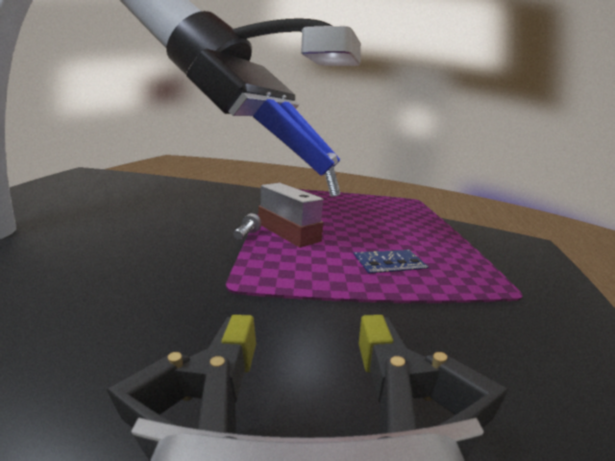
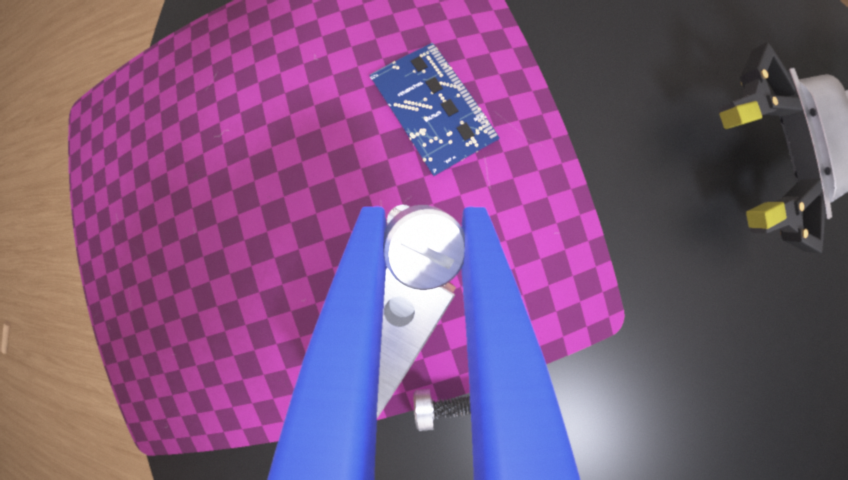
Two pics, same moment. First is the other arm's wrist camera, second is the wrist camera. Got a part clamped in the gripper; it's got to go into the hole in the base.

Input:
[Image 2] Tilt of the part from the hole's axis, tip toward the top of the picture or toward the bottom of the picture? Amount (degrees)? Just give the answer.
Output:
up, 16.8 degrees
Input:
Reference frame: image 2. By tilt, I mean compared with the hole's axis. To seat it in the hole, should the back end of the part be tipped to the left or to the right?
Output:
left
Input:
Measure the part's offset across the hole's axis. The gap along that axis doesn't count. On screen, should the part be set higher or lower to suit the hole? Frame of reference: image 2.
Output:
lower
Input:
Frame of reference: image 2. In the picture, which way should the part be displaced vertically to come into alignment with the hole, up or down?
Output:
Down
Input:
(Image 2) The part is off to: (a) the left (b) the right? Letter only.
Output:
b
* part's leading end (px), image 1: [335, 194]
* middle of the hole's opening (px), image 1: [304, 196]
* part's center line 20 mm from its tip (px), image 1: [330, 173]
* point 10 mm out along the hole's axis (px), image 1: [304, 185]
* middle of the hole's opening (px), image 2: [399, 311]
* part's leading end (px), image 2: [402, 220]
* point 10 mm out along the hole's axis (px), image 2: [397, 316]
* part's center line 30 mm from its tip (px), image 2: [421, 244]
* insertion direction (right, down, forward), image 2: [0.00, 0.04, 1.00]
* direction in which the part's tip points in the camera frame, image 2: [-0.21, -0.25, 0.95]
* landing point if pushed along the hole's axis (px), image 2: [403, 222]
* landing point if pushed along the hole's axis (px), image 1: [334, 201]
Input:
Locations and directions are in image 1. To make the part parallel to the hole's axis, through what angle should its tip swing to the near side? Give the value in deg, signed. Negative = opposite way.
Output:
+7.8
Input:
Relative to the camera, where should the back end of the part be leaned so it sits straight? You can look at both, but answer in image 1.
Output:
Away from the camera
